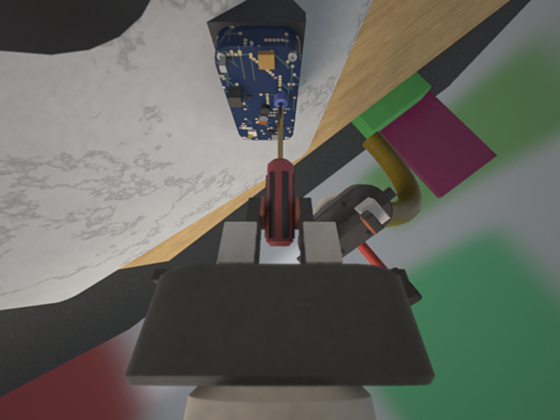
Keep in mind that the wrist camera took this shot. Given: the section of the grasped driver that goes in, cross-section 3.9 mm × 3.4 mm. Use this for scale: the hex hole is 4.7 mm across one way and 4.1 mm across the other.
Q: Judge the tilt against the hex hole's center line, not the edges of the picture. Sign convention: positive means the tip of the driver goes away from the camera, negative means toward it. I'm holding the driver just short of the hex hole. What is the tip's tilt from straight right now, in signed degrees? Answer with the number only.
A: -3
